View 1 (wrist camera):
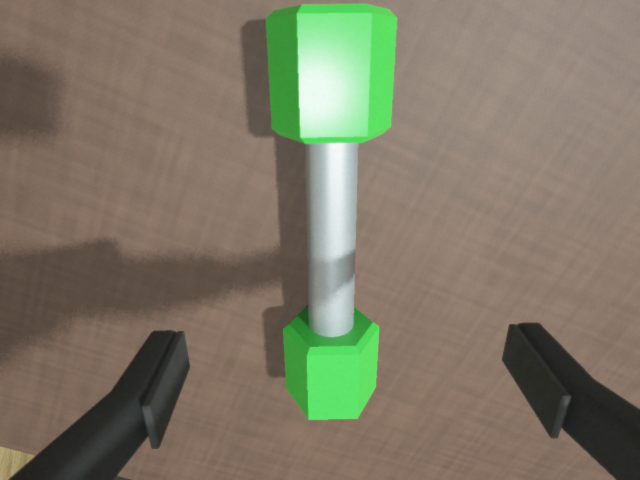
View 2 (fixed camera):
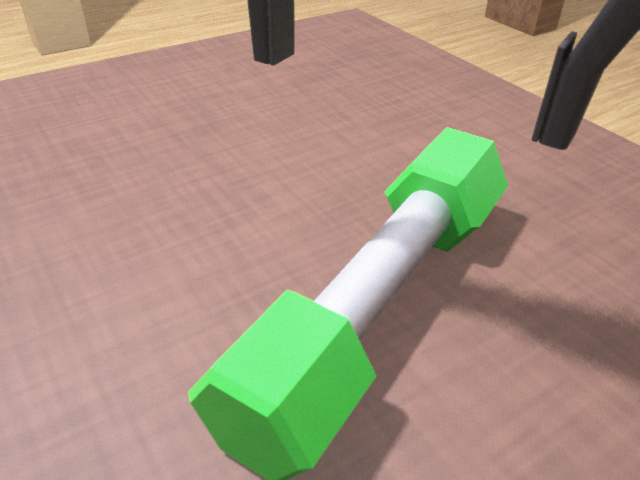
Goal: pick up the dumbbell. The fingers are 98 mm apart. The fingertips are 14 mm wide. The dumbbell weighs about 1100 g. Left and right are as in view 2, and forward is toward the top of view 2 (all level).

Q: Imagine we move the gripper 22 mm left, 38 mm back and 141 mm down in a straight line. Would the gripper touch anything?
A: Yes
